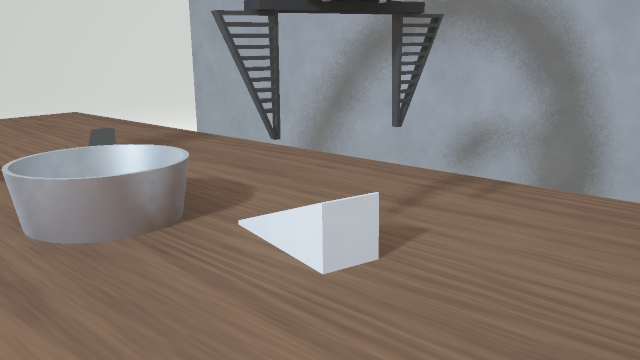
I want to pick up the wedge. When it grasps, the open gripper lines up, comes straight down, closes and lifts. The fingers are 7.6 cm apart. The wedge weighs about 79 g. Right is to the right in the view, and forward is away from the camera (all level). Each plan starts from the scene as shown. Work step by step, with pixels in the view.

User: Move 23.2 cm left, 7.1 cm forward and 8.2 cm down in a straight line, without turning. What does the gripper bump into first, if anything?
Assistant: Path of the gripper's tip: (339, 132) to (14, 234)
Height above the table: 7.2 cm to -0.9 cm
After 12.9 cm, a finger hits the pan at (90, 177).
Answer: The pan

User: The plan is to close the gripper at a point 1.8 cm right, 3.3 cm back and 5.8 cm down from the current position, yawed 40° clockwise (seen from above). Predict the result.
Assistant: Open fingertips: (305, 246) and (449, 253)
Their height above the table: 1.5 cm
Way in: clear.
The fingers overlap it by 2.5 cm from their tips.
They only catch its edge, so the first finger pushes it aside.
Answer: A finger catches its edge, and pushes it aside.
